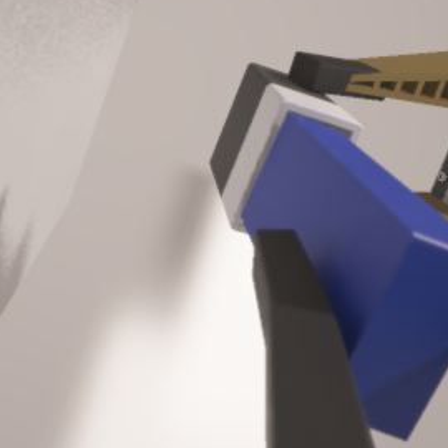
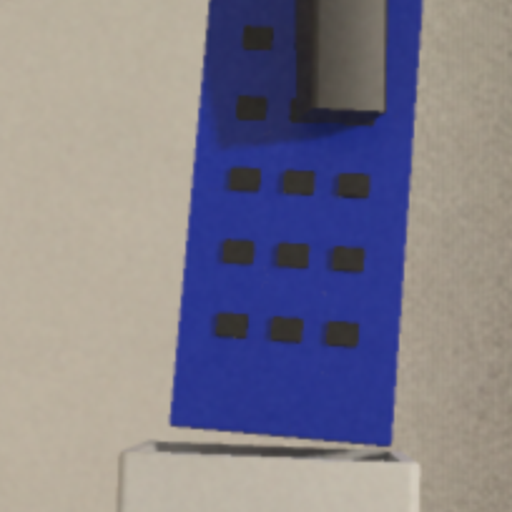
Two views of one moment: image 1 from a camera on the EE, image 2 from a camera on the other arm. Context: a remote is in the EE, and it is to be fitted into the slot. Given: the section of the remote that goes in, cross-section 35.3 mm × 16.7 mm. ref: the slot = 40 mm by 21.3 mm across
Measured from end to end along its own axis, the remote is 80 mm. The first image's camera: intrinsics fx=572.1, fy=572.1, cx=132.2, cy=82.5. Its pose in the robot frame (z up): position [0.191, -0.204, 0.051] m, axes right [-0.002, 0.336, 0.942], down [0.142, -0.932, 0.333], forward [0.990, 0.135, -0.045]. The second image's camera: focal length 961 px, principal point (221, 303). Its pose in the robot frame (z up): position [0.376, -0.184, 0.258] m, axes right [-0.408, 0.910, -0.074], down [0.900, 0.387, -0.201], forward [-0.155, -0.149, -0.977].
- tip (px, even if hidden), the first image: (288, 173)
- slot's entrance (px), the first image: (295, 179)
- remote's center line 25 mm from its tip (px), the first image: (312, 207)
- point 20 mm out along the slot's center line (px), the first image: (315, 209)
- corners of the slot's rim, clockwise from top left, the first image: (288, 109), (353, 131), (302, 244), (239, 224)
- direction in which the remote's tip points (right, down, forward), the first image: [0.02, -0.19, 0.98]
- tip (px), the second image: (282, 435)
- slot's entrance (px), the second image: (270, 451)
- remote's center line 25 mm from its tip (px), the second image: (294, 287)
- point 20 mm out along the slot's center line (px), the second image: (273, 328)
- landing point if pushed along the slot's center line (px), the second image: (281, 449)
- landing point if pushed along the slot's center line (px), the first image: (286, 170)
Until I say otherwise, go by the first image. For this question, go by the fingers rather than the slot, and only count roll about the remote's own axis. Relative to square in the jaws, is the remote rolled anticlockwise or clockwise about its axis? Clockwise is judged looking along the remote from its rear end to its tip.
clockwise
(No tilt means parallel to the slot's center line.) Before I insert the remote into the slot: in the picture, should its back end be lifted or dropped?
Dropped
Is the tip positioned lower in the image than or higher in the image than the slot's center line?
higher
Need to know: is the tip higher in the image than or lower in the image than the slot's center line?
higher
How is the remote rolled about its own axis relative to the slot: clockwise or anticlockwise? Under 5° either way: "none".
none
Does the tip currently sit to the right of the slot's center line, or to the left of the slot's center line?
left
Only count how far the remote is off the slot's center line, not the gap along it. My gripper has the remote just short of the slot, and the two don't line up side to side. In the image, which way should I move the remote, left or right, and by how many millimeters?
Right, 2.9 mm
